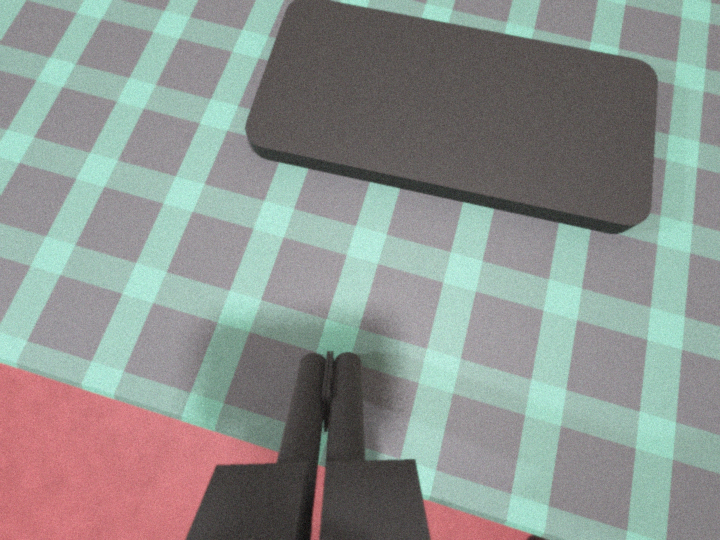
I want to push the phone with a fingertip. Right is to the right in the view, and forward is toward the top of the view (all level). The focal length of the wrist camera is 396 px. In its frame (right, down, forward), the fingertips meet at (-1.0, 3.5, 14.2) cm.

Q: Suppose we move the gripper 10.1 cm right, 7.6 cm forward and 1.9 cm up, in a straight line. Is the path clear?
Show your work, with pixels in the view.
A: Path of the gripper's tip: (331, 366) to (611, 149)
Height above the table: 0.5 cm to 2.3 cm
Nothing is in the way.
Answer: Yes.
